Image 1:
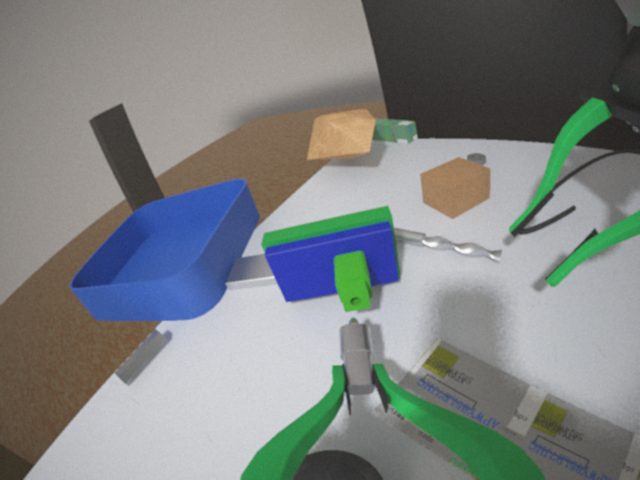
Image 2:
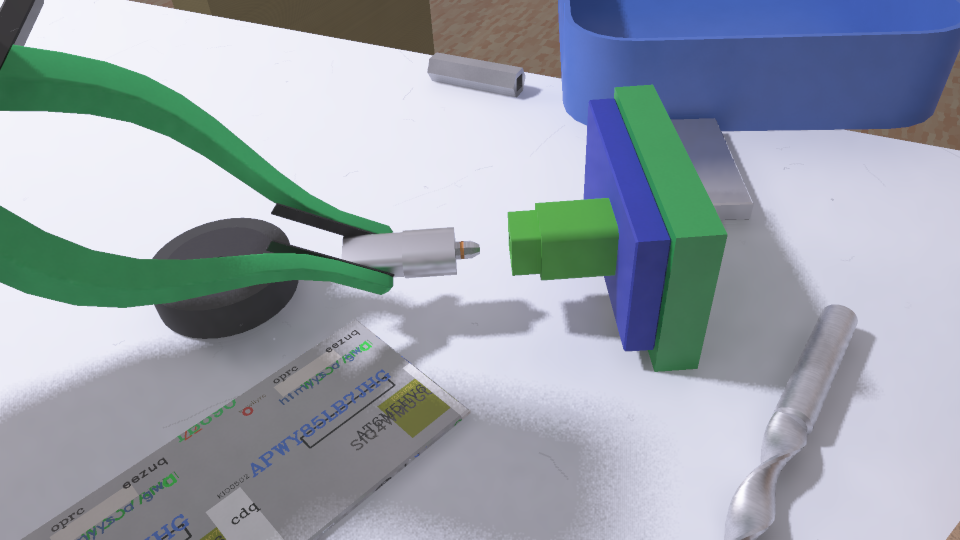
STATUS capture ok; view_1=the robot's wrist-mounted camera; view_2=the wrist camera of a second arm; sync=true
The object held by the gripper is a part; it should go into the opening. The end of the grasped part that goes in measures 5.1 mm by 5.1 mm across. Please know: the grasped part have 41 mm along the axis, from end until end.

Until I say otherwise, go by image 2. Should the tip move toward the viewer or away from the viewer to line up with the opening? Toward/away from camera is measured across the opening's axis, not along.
Toward
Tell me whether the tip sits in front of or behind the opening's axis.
Behind
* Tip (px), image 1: (353, 319)
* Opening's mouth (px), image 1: (355, 301)
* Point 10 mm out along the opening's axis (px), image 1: (357, 315)
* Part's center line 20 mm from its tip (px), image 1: (356, 351)
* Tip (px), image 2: (479, 248)
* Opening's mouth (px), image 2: (509, 243)
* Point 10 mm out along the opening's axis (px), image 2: (476, 246)
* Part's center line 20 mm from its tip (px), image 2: (413, 253)
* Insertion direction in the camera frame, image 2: [1.00, -0.07, 0.00]
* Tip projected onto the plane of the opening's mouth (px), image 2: (509, 246)
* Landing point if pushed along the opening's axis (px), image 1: (352, 306)
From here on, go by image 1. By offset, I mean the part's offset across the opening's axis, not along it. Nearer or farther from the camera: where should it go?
nearer
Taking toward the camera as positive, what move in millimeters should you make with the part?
3.5 mm
